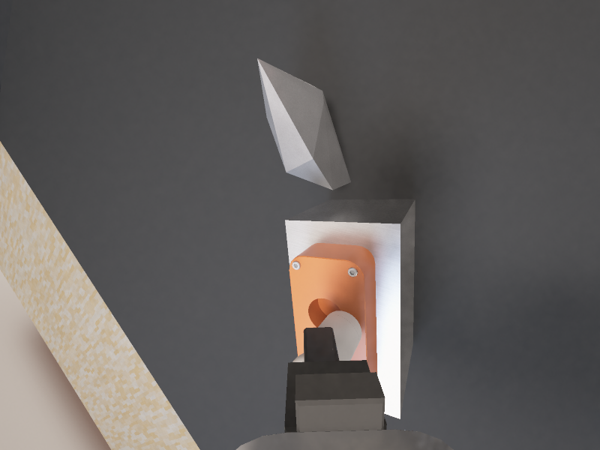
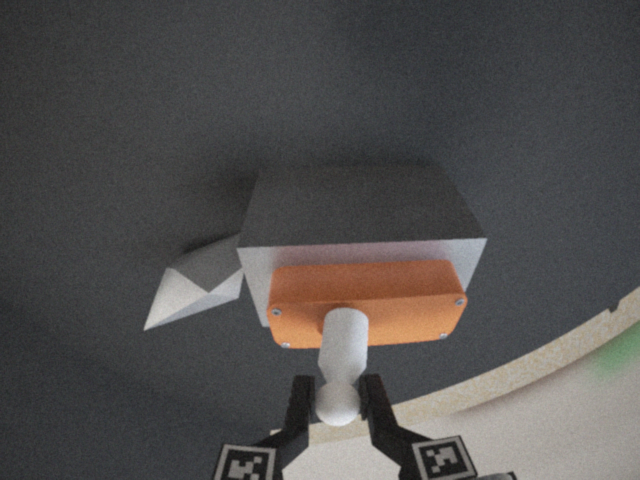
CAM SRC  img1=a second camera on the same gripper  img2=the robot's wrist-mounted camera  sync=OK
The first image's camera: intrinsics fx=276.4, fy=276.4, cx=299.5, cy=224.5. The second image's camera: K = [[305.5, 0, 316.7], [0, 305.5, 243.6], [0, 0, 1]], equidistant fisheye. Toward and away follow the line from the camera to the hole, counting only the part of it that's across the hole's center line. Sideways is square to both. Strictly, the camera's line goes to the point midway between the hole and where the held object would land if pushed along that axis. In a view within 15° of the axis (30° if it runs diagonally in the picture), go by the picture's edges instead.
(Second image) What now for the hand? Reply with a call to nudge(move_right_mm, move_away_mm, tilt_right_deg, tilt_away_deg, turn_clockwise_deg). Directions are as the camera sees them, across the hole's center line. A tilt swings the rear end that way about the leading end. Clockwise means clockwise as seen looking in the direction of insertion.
nudge(-4.7, 10.2, 8, 2, 0)
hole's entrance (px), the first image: [325, 315]
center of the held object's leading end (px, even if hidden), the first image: [342, 329]
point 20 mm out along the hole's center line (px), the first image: [309, 337]
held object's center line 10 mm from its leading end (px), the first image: [336, 338]
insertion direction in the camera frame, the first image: [0.46, -0.25, 0.85]
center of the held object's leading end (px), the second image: [346, 320]
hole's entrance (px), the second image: [337, 328]
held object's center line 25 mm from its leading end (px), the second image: [341, 368]
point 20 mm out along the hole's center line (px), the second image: [338, 364]
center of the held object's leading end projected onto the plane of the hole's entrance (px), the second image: [346, 316]
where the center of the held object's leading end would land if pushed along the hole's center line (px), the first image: [344, 326]
